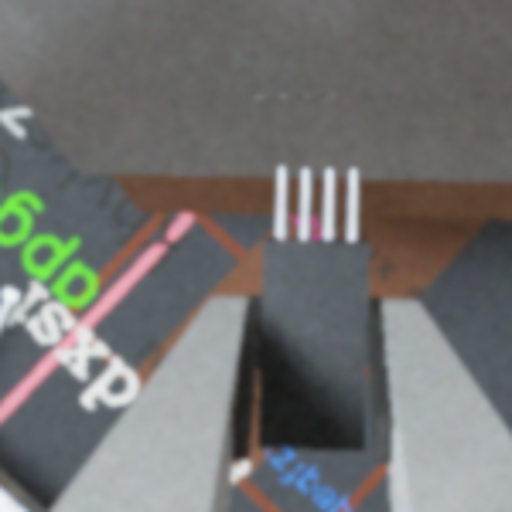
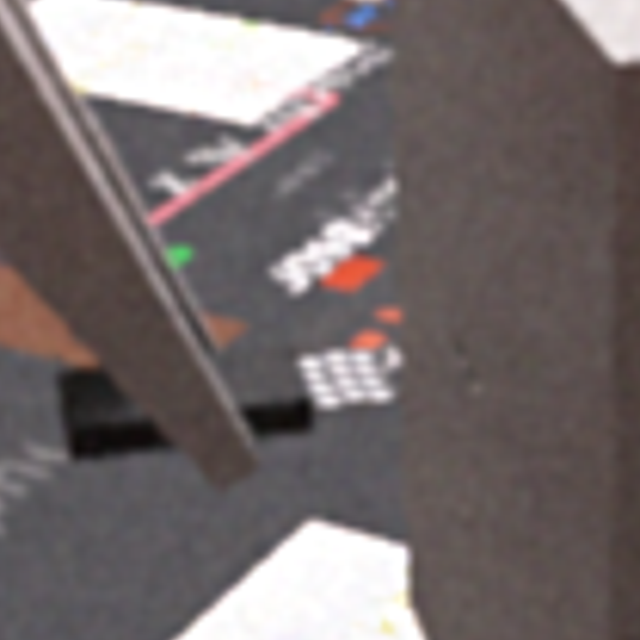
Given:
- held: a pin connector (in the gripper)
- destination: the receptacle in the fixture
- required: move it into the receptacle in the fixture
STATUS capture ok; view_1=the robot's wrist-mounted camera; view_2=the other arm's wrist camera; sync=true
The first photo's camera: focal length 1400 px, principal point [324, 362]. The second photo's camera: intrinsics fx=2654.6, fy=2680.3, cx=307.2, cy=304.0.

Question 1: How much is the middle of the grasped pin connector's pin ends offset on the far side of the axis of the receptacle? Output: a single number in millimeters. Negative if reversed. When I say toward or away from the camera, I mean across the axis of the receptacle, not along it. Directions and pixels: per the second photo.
-3.3
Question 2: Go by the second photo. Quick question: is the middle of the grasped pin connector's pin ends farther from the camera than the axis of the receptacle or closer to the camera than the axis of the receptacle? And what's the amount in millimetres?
Closer, 3.3 mm
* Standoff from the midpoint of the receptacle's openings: 8.3 mm
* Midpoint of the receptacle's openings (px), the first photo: [291, 96]
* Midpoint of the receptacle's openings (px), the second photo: [465, 363]
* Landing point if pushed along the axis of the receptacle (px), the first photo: [320, 93]
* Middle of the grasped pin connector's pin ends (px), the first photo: [318, 170]
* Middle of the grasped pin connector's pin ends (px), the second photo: [385, 376]
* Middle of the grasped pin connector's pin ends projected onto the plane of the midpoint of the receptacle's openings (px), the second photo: [473, 365]
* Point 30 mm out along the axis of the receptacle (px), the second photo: [149, 403]
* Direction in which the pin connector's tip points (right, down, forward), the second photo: [0.98, -0.11, 0.14]
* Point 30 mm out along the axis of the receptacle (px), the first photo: [286, 372]
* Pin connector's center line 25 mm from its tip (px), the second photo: [116, 409]
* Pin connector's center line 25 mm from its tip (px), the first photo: [312, 403]
